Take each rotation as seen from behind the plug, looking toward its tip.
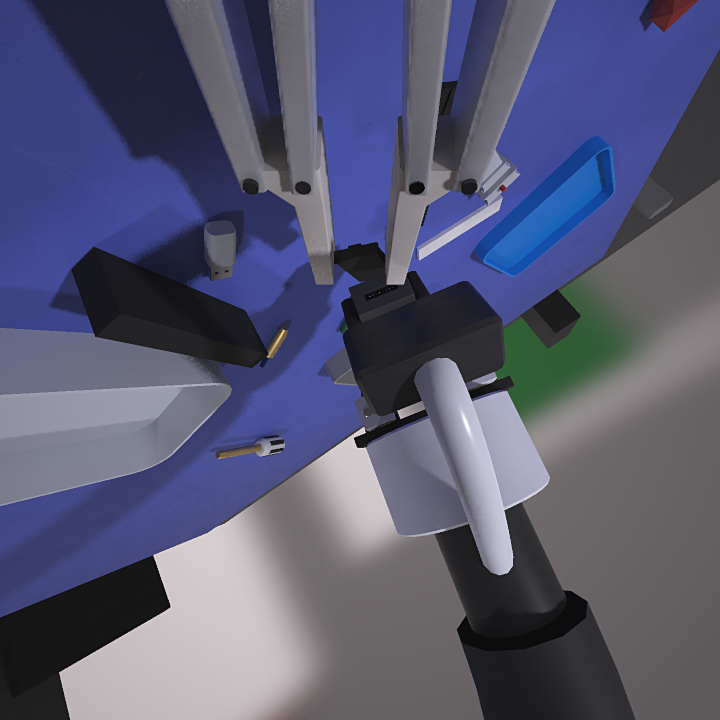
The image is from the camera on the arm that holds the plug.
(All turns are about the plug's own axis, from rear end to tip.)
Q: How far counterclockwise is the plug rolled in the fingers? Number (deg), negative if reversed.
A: 2.7
